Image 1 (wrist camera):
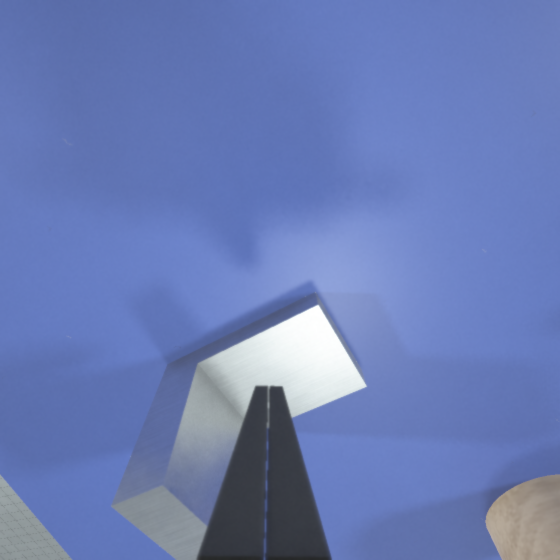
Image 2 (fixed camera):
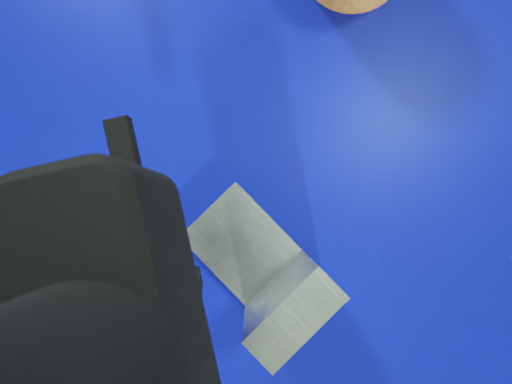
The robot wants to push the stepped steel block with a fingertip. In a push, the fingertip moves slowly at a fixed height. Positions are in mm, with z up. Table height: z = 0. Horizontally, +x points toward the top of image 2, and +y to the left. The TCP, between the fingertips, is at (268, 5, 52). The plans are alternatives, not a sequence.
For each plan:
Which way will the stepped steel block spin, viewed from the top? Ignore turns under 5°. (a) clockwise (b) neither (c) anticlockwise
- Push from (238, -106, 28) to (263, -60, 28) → c
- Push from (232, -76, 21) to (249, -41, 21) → a
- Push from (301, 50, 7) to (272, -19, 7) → b
